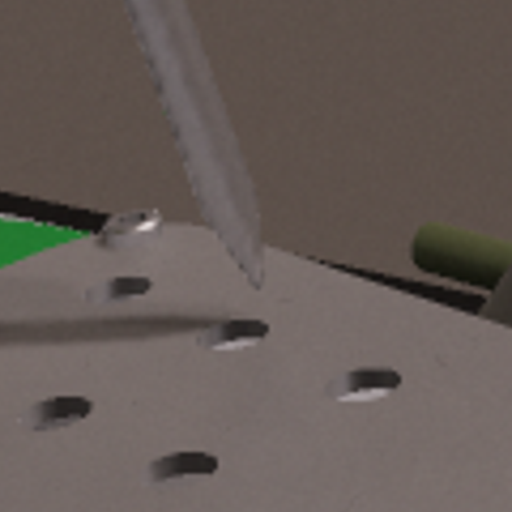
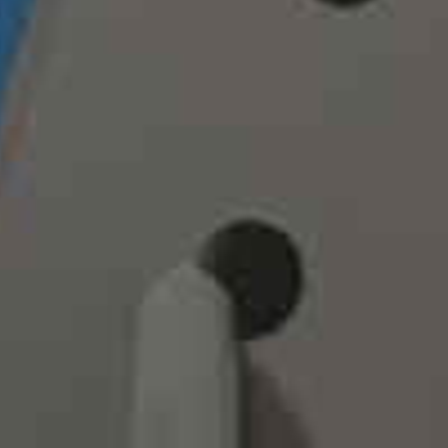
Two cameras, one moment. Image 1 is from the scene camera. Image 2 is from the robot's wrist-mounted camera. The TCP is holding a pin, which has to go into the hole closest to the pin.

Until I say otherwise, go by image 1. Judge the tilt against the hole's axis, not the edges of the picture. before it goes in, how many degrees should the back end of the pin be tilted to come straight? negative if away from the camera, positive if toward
+14°
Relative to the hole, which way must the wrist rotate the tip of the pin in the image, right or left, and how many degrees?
Left, 9 degrees
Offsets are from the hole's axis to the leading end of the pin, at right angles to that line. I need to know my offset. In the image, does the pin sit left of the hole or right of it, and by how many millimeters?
Right of it, 3.0 mm
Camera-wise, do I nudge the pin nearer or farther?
nearer
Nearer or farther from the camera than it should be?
farther
